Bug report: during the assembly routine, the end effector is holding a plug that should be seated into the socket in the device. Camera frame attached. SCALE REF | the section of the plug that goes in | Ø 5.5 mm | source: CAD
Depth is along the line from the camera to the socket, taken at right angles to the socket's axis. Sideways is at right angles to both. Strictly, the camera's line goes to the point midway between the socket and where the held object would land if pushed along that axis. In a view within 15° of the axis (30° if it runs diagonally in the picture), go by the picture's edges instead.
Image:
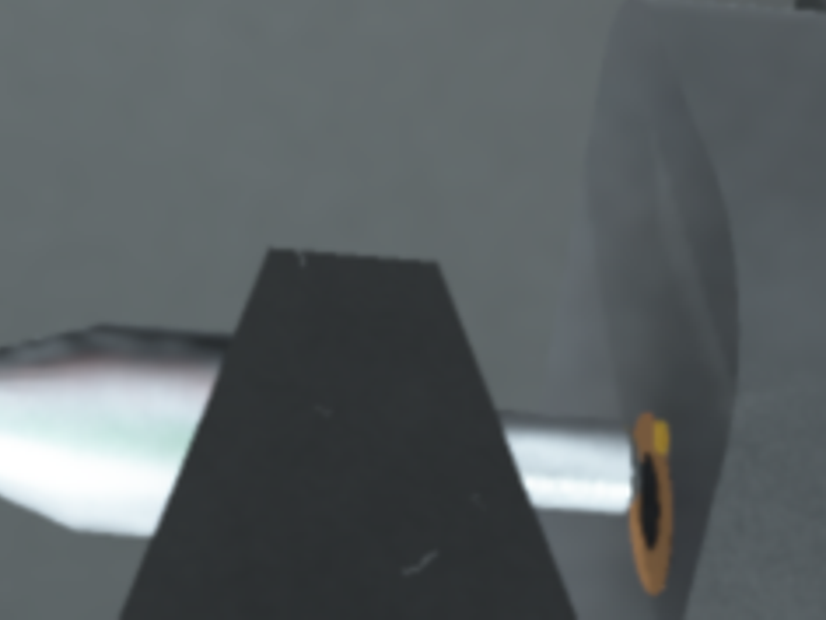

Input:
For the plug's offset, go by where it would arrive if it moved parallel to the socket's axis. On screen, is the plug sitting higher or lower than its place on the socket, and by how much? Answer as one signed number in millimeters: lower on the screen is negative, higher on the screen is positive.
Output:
+2.0 mm
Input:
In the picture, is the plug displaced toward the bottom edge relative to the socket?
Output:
No
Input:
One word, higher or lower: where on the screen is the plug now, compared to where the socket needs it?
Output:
higher
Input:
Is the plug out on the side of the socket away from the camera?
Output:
No
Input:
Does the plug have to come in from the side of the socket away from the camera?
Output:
No
